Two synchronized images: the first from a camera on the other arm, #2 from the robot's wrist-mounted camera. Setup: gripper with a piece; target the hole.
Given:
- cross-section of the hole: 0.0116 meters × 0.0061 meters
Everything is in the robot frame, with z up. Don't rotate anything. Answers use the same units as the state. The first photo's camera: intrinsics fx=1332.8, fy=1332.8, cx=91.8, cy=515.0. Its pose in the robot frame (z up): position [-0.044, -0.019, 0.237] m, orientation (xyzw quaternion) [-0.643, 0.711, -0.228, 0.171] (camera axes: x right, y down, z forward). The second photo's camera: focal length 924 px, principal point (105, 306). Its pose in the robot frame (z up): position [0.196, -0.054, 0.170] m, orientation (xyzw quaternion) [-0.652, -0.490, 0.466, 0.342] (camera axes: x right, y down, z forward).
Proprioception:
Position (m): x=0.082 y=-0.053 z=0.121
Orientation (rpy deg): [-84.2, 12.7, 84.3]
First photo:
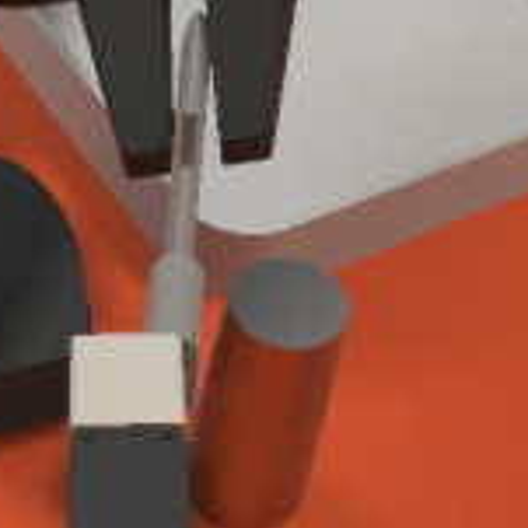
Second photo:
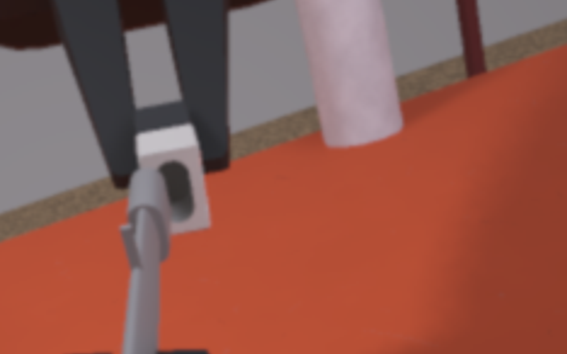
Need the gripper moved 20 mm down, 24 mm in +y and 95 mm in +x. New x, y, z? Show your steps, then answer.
Now at x=0.082 y=-0.053 z=0.121
Move by x=0.095 y=0.024 z=-0.020
x: 0.082 + 0.095 = 0.177
y: -0.053 + 0.024 = -0.029
z: 0.121 - 0.020 = 0.101
Answer: x=0.177 y=-0.029 z=0.101
